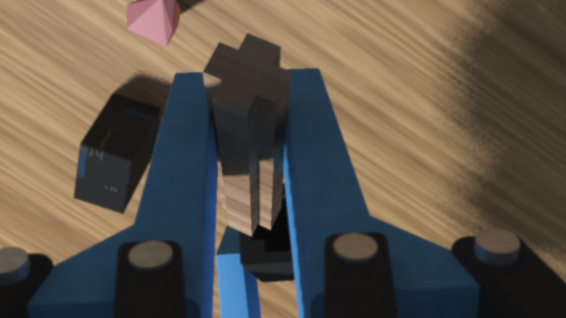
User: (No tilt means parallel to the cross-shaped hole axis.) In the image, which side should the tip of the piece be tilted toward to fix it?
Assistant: Right
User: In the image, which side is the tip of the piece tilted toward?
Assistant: Left
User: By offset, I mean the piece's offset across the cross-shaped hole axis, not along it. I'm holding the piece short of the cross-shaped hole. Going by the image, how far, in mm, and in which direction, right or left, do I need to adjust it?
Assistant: 3.3 mm, right
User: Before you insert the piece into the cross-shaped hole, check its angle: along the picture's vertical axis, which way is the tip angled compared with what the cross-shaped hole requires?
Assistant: Down
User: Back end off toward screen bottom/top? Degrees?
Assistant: Toward screen top, 5°
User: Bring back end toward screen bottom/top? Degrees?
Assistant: Toward screen bottom, 5°
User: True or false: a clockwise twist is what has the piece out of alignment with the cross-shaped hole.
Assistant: True
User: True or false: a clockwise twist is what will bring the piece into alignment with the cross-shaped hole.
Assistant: False
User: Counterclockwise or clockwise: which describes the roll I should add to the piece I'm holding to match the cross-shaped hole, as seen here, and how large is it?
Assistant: Counterclockwise, 27°.
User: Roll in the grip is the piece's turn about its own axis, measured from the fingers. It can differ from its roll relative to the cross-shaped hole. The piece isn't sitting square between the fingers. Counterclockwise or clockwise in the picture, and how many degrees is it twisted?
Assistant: Clockwise, 27°
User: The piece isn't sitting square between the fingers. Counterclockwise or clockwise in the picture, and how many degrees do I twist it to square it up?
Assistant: Counterclockwise, 27°
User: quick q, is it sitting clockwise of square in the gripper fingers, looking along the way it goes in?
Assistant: yes
